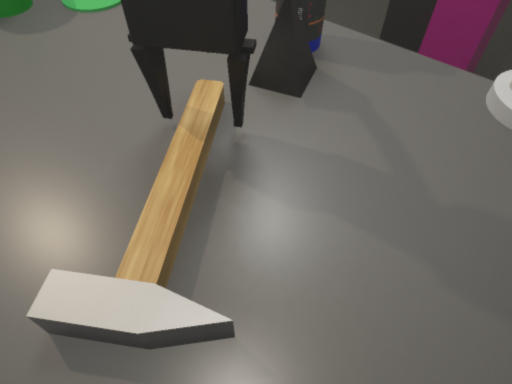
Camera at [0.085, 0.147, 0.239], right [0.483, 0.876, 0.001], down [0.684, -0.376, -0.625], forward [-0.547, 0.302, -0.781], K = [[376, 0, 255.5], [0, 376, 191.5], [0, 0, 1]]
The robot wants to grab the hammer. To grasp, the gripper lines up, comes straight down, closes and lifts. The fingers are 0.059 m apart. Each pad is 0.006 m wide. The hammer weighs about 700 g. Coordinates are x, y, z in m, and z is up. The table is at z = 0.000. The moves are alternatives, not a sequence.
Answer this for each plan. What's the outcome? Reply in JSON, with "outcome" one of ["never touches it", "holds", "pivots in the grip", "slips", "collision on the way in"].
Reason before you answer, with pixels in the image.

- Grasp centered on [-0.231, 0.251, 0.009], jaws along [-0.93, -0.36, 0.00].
Open fingertips: [175, 72] and [216, 94]
Their height above the table: 0.009 m
Way in: a finger hits the hammer at [217, 82].
Answer: {"outcome": "collision on the way in"}

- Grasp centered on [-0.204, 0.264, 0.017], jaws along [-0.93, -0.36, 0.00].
Open fingertips: [195, 74] and [239, 98]
Their height above the table: 0.017 m
Way in: clear.
The fingers overlap it by 0.005 m from their tips.
They meet a corner or a slope.
That's too steep for friction to hold.
Answer: {"outcome": "slips"}
